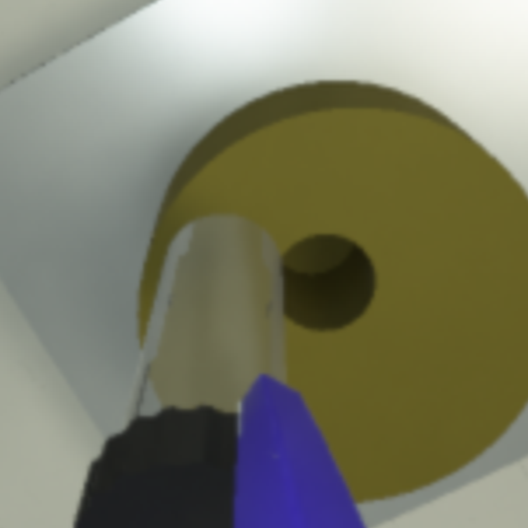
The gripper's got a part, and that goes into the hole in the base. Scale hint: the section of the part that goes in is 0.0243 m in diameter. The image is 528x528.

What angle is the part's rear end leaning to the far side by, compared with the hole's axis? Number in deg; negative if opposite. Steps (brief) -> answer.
Leading end at (223, 268)
50 mm back along its center line: (211, 382)
If it were straight, that would be at (219, 369)
The difference has a component of 12.0 px to the far side
At about 5.63 px/mm, that's 12.0 / 5.63 = 2.1 mm
Its rear end leans asin(2.1 / 50) = 2° that way, so its leading end points to the near side
Answer: 2
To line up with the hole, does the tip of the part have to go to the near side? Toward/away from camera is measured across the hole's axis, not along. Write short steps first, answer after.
Leading end at (223, 268), hole at (324, 283)
Gap along the axis ≈ 30.3 mm
Pushed straight in, it lands at (225, 226)
Its miss has a component of 68.1 px to the near side
Scale that way ≈ 3.95 px/mm
Offset = 68.1 / 3.95 = 17.2 mm
Answer: No
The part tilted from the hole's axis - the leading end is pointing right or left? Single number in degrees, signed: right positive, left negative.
2
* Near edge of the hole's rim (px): (319, 234)
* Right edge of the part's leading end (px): (275, 262)
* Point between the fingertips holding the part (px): (195, 500)
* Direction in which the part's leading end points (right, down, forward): [0.00, -0.44, 0.90]
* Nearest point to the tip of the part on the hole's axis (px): (336, 331)
